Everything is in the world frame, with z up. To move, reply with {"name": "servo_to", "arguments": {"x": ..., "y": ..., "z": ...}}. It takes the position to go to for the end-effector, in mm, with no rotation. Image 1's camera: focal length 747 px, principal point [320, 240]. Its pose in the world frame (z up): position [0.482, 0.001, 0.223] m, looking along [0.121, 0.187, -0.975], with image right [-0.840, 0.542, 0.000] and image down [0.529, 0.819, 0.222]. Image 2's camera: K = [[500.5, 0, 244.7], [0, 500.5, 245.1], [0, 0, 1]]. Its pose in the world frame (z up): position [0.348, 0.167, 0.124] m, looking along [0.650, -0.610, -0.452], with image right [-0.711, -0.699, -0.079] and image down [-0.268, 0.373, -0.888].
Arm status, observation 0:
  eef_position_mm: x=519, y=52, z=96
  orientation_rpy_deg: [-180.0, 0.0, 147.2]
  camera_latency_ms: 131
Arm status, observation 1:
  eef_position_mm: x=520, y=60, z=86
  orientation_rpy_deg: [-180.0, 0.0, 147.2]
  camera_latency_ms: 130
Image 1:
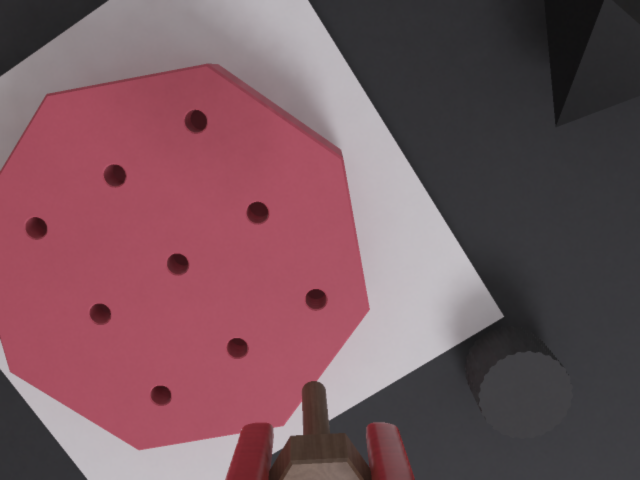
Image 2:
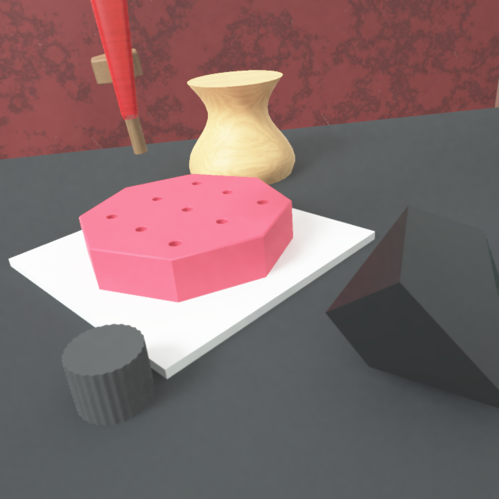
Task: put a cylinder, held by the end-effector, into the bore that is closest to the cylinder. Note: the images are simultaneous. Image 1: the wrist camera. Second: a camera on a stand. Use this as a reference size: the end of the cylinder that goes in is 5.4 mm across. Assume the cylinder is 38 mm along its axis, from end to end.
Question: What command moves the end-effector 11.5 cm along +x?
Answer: {"name": "servo_to", "arguments": {"x": 635, "y": 60, "z": 86}}
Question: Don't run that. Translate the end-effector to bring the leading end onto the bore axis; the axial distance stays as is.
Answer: {"name": "servo_to", "arguments": {"x": 516, "y": 54, "z": 86}}
